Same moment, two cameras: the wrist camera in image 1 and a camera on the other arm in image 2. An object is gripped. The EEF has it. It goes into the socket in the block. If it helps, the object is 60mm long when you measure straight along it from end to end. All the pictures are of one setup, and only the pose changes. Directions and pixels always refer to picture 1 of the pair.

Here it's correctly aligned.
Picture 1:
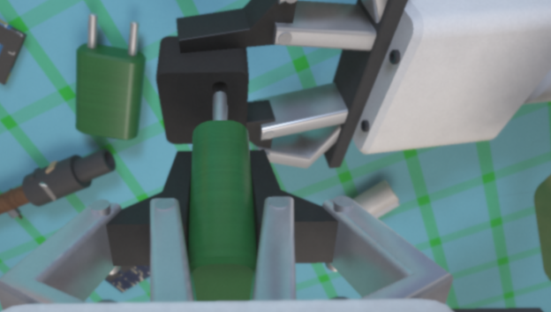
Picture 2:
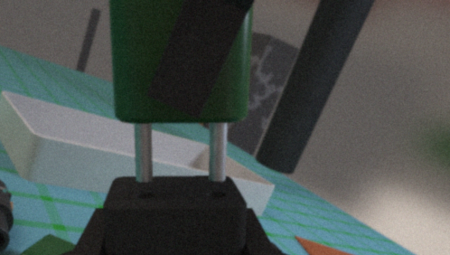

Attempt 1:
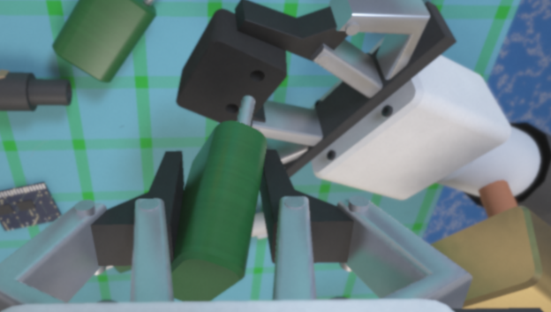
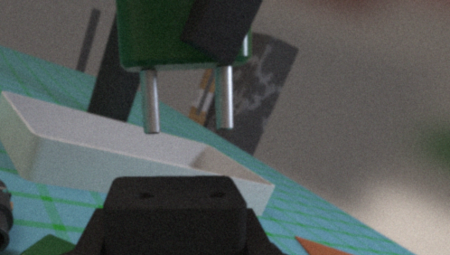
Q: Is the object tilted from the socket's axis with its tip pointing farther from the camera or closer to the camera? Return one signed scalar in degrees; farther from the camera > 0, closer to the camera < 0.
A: 1
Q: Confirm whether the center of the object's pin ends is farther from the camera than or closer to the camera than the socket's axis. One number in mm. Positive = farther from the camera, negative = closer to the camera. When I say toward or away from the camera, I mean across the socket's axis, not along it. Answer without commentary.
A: -4
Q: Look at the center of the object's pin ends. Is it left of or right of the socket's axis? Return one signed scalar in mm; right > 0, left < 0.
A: -2
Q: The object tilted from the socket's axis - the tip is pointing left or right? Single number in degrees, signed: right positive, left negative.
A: 7
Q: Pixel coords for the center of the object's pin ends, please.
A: x=236, y=117
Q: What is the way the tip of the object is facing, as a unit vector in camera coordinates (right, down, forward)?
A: [0.20, -0.76, 0.62]
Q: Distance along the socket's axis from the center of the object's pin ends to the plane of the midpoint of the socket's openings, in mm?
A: 16 mm

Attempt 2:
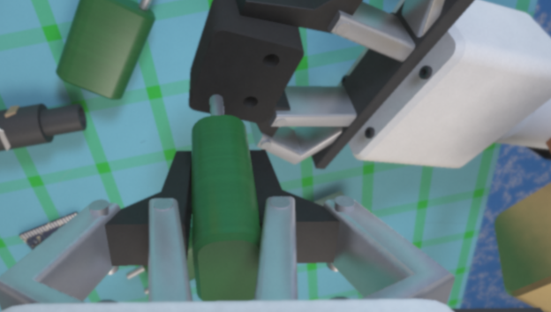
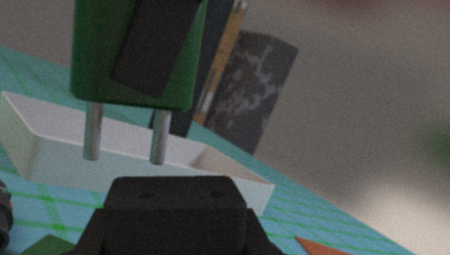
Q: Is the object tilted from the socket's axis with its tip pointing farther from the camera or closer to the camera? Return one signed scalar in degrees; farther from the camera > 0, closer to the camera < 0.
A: 8
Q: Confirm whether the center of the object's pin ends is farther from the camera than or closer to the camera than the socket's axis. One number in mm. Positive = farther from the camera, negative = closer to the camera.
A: 11
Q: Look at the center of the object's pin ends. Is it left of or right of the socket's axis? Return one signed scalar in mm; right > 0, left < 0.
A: -15
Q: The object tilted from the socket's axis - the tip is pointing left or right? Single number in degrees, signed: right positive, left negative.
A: -3
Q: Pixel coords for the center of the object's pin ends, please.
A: x=216, y=121
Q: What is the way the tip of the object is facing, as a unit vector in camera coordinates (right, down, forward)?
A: [-0.05, -0.69, 0.73]
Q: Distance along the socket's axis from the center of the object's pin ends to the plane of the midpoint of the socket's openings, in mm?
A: 7 mm

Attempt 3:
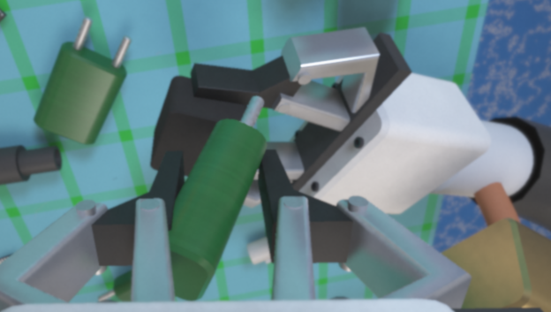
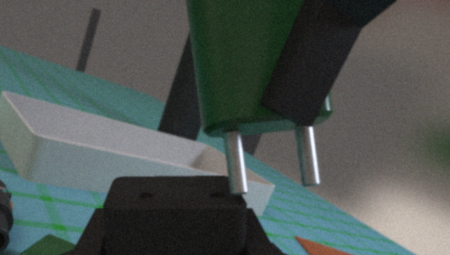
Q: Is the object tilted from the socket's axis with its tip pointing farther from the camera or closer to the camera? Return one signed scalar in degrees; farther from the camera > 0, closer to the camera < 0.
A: 2
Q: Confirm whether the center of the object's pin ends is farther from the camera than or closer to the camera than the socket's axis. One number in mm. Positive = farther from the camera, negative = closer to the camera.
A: -20
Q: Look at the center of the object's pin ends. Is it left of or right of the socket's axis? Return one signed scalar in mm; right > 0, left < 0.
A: 14
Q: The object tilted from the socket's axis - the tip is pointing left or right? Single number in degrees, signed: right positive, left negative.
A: 22
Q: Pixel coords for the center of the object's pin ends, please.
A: x=250, y=119
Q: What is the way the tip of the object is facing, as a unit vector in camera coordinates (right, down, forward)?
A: [0.36, -0.72, 0.59]
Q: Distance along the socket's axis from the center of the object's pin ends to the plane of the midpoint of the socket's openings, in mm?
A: 3 mm

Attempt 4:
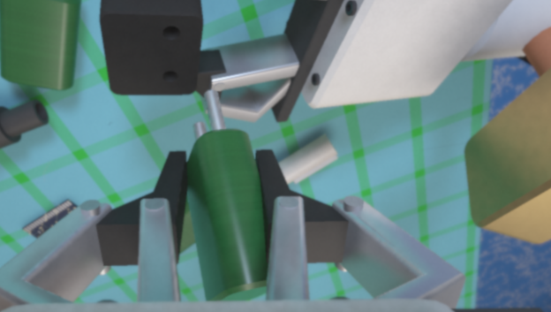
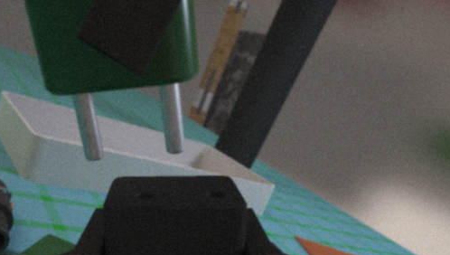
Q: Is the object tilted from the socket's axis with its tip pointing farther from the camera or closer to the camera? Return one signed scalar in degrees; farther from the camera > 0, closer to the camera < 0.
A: -7
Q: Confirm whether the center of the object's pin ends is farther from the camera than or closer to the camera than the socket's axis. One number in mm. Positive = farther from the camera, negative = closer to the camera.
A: 12
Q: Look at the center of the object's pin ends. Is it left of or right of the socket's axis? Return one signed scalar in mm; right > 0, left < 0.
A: 9
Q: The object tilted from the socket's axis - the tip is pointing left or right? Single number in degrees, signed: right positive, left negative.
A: -6
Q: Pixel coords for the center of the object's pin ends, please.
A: x=204, y=109
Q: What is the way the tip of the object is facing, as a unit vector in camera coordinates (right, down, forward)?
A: [-0.20, -0.89, 0.41]
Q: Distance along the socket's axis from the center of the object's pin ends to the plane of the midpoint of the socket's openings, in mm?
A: 13 mm

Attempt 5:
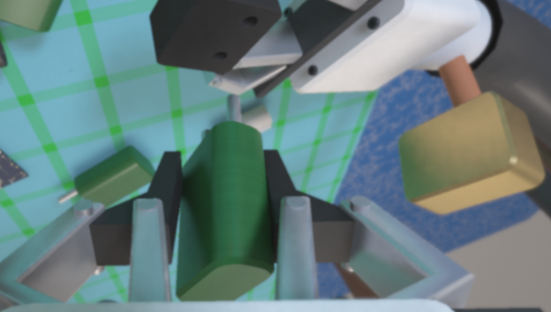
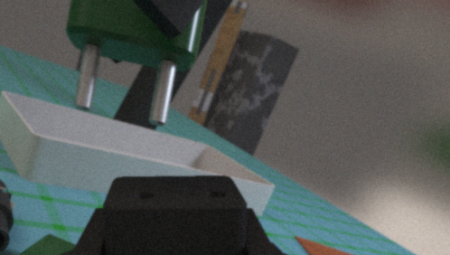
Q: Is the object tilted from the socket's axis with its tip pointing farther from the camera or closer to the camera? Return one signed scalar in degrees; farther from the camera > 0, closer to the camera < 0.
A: 20
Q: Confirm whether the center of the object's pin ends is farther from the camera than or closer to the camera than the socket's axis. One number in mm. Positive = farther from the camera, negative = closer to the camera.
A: 11
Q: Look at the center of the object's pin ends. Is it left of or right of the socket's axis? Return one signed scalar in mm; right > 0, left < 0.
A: -10
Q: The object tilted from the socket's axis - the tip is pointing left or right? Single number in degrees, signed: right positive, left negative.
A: 7
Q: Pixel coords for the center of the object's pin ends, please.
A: x=219, y=115
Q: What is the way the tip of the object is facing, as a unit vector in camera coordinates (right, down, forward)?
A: [-0.01, -0.78, 0.62]
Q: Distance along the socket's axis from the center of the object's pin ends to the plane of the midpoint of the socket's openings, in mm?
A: 20 mm
